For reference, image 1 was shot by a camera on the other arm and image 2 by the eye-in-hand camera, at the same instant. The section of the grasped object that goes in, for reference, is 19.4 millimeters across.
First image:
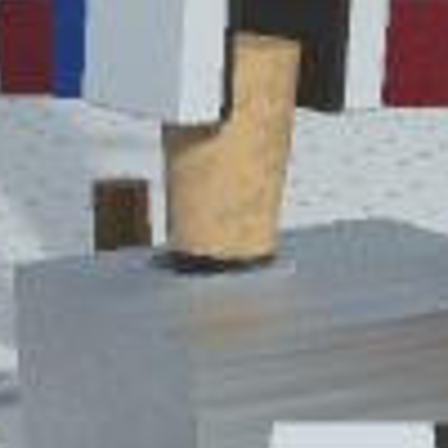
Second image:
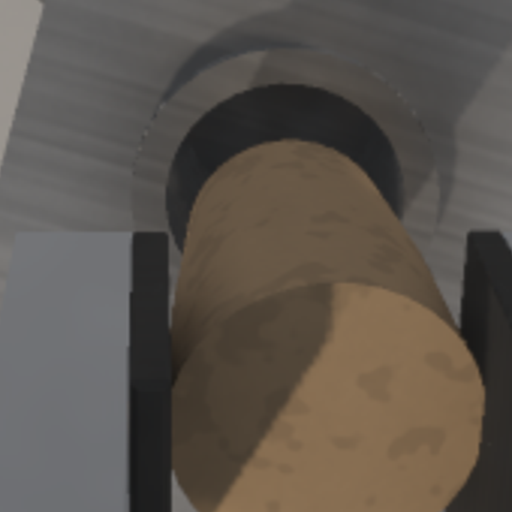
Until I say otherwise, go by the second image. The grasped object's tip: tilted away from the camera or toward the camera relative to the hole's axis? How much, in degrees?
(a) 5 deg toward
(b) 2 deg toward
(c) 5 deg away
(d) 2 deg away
a
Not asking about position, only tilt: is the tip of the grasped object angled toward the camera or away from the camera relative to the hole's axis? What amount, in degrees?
Toward, 5 deg
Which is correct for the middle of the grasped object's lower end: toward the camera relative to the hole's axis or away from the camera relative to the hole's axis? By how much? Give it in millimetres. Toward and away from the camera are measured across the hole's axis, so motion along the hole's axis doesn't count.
Away, 2.1 mm
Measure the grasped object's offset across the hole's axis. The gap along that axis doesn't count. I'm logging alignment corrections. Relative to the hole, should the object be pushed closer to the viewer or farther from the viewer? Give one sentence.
It should be pushed closer to the viewer.
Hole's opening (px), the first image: [210, 259]
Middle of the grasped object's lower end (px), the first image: [220, 245]
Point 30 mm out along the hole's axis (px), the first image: [202, 63]
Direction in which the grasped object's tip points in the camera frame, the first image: [-0.07, 0.96, 0.25]
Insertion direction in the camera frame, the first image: [0.03, 0.97, 0.24]
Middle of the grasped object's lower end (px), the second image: [287, 233]
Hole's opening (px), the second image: [285, 200]
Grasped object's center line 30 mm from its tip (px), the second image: [325, 418]
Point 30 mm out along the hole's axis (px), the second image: [295, 341]
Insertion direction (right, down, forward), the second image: [0.06, -0.29, 0.95]
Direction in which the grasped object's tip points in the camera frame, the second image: [0.00, -0.36, 0.93]
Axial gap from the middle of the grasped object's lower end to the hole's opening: 2.4 mm
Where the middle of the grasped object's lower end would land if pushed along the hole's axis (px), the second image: [286, 224]
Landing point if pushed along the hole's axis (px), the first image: [220, 261]
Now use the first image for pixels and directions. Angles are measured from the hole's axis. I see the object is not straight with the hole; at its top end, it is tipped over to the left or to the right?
It is tipped to the right.
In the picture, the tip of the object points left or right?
left
